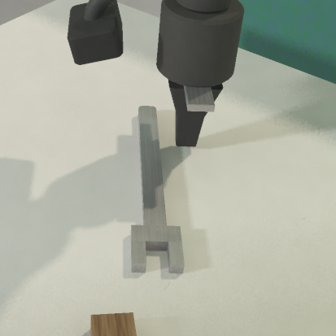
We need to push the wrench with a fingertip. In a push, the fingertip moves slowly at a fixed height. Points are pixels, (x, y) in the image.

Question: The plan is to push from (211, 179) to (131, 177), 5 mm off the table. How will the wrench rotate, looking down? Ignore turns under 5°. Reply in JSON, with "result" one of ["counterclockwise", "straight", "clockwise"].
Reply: {"result": "counterclockwise"}
